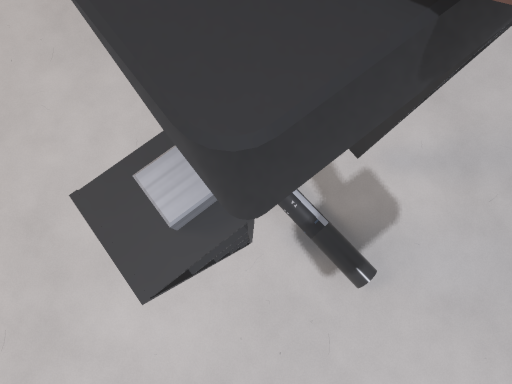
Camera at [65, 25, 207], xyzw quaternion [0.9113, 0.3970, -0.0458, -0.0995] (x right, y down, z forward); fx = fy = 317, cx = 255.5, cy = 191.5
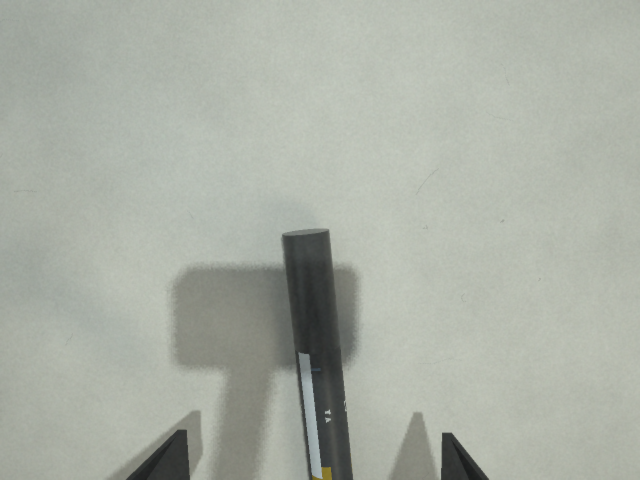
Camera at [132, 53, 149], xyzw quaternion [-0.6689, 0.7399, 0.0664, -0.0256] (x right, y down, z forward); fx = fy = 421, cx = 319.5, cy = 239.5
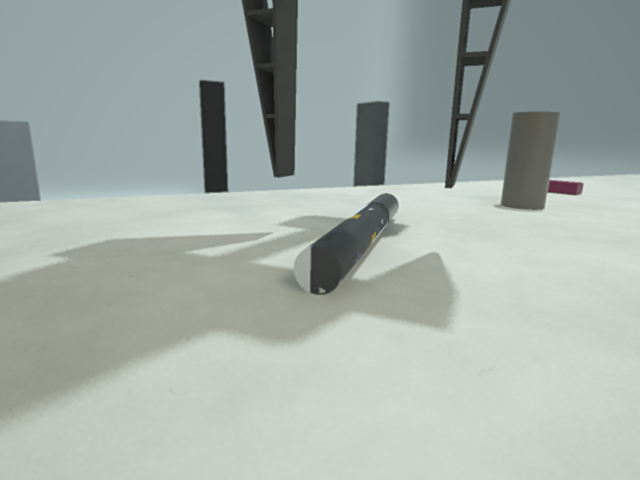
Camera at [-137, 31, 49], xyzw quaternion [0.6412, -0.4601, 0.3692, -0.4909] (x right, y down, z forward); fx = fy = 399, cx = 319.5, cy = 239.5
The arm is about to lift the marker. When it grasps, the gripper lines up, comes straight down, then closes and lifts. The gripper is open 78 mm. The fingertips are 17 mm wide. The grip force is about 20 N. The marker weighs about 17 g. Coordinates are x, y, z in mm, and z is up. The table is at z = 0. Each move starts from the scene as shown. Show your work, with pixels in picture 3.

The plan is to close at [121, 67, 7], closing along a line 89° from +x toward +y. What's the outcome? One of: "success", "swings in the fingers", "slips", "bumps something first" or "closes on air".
Open fingertips: [328, 202] and [448, 211]
Their height above the table: 7 mm
Way in: clear.
The fingers overlap it by 10 mm from their tips.
Width at the pads: 15 mm
Once gripped, the pads press on it head-on.
Weight: about 17 g
Center of mass: [363, 227], 68 mm horizontally from the middle of where it's gripped
The pads can hold that.
Answer: success

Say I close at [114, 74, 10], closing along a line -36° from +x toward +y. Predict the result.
Open fingertips: [324, 207] and [413, 198]
Their height above the table: 10 mm
Way in: clear.
The fingers overlap it by 6 mm from their tips.
They meet a corner or a slope.
That's too steep for friction to hold.
Answer: It slips out as the fingers close.

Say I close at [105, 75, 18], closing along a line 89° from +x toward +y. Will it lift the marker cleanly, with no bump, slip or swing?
Open fingertips: [310, 187] and [435, 195]
Their height above the table: 18 mm
Way in: clear.
Between the pads: nothing. They close 2 mm short of it.
Answer: No

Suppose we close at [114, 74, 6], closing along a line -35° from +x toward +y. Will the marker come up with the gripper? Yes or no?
Open fingertips: [326, 214] and [413, 203]
Their height above the table: 6 mm
Way in: clear.
The fingers overlap it by 10 mm from their tips.
They meet a corner or a slope.
That's too steep for friction to hold.
Answer: No
